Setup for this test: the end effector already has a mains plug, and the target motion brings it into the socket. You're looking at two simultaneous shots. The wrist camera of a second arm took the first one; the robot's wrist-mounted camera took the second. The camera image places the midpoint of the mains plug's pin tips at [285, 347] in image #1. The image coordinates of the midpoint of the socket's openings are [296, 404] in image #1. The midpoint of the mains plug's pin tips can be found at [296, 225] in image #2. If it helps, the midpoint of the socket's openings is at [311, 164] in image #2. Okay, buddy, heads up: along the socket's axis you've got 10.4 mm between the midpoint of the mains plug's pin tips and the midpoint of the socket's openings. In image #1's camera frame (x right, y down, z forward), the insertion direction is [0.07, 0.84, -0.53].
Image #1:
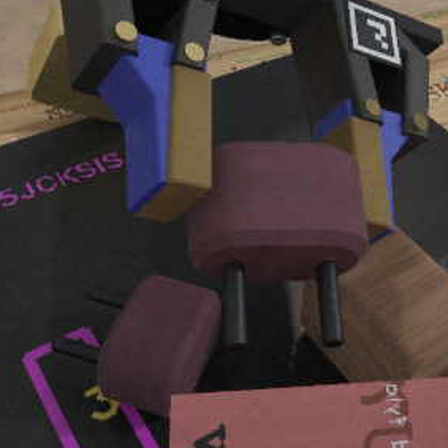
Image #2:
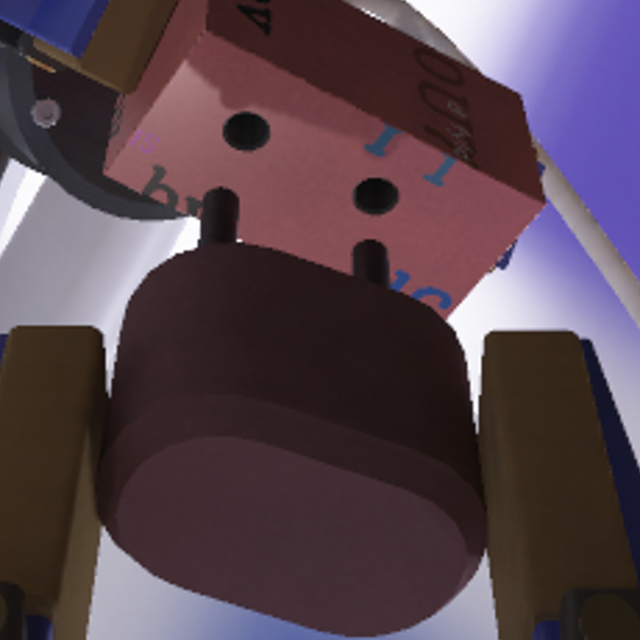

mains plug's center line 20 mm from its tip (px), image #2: [294, 363]

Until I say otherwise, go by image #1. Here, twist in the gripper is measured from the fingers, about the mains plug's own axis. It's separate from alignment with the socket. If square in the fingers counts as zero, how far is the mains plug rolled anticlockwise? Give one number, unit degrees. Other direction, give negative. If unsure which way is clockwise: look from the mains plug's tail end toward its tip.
-23
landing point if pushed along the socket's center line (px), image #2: [296, 164]

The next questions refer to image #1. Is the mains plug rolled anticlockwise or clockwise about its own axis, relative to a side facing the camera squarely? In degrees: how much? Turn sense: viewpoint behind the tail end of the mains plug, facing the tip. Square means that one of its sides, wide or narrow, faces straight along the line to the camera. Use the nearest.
10° anticlockwise
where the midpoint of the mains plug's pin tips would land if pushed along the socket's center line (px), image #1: [288, 404]
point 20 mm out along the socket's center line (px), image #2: [313, 288]

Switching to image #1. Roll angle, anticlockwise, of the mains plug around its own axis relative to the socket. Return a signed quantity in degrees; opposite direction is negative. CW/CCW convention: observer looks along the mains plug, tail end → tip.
9
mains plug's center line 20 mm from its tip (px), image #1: [279, 248]

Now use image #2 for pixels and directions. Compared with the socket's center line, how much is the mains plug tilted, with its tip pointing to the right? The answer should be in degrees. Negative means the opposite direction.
0
